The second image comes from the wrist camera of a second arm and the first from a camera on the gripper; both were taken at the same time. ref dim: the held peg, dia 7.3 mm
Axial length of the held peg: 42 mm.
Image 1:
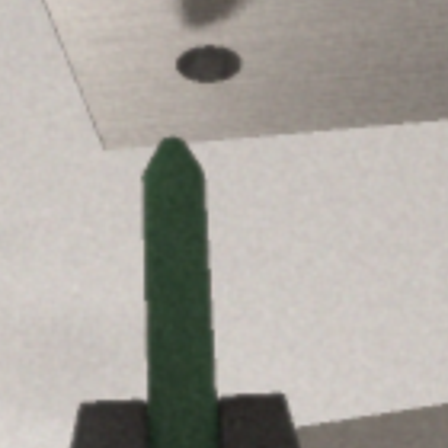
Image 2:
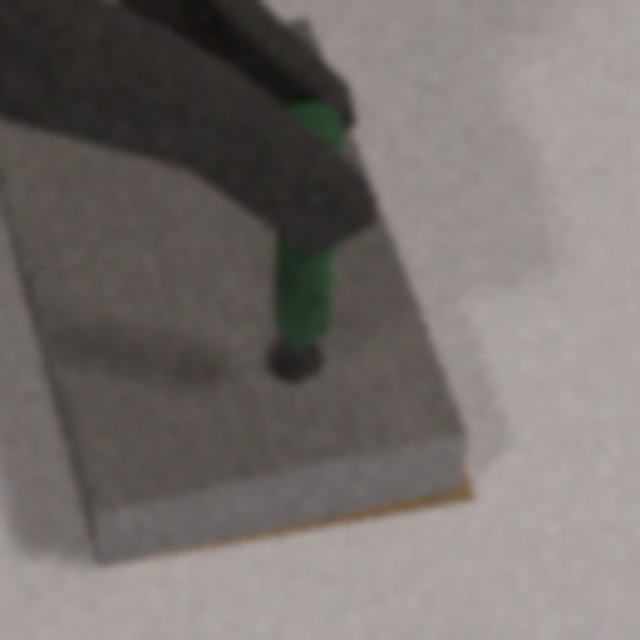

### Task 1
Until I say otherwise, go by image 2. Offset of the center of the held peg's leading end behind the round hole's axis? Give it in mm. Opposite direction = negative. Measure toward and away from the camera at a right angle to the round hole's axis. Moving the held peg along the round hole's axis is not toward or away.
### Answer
-4.5

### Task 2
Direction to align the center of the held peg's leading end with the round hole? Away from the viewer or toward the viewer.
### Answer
Away

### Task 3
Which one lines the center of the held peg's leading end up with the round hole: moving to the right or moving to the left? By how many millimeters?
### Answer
0.9 mm left

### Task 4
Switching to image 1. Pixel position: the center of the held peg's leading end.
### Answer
(172, 143)

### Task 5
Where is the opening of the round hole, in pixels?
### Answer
(208, 64)

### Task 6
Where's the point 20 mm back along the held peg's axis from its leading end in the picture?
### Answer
(178, 300)

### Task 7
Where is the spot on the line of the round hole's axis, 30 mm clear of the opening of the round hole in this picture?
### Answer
(216, 293)

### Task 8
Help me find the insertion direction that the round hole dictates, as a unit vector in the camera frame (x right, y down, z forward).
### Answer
[-0.03, -0.89, 0.45]

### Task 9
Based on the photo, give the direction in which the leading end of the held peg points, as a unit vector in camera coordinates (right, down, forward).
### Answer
[-0.05, -0.89, 0.45]

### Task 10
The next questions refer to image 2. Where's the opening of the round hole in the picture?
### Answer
(293, 357)

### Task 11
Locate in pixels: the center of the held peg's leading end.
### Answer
(301, 340)

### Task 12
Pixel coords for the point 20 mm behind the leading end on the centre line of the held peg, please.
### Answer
(305, 244)

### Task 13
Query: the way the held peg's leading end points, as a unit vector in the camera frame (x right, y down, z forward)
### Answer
[0.12, 0.57, 0.81]

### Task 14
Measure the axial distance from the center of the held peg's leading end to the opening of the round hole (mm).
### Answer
10.8

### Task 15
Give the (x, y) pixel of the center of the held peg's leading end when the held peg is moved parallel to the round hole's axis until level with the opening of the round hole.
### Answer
(299, 386)

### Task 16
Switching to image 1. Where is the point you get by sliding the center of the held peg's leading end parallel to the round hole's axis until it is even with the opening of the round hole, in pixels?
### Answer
(170, 65)

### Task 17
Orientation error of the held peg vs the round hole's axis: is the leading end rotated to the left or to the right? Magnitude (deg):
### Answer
1° left
